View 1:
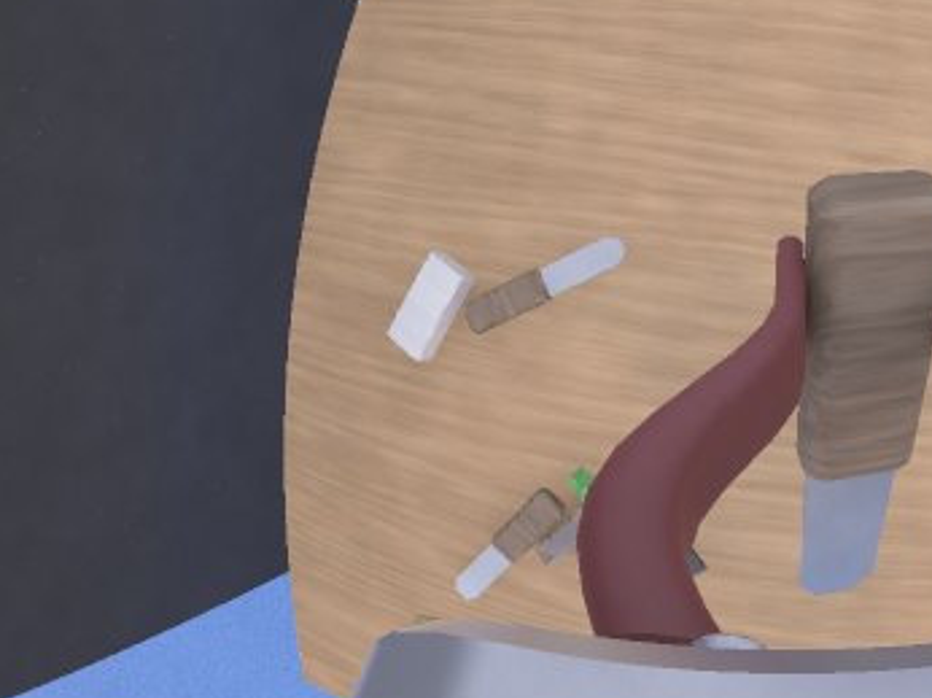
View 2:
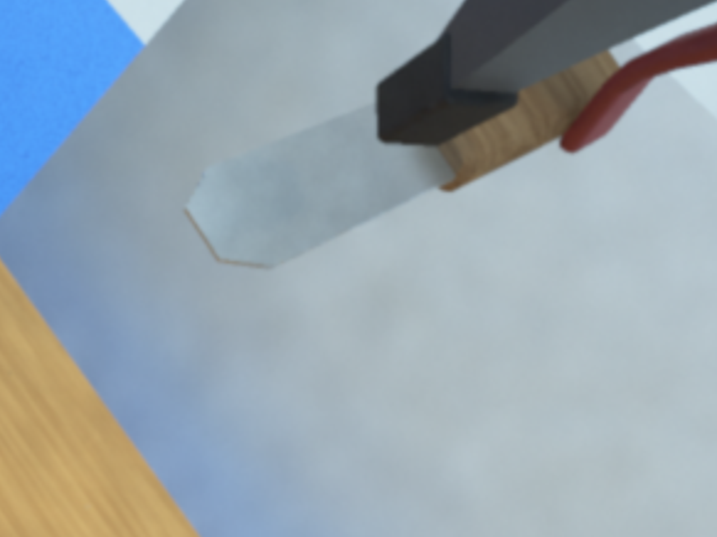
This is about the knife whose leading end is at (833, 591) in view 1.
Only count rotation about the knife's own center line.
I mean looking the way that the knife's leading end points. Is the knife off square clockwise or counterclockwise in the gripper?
counterclockwise
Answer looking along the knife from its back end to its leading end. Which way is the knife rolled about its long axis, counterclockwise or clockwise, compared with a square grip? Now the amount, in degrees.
counterclockwise, 11.8 deg
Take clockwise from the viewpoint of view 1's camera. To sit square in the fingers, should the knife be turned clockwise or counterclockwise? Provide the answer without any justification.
clockwise
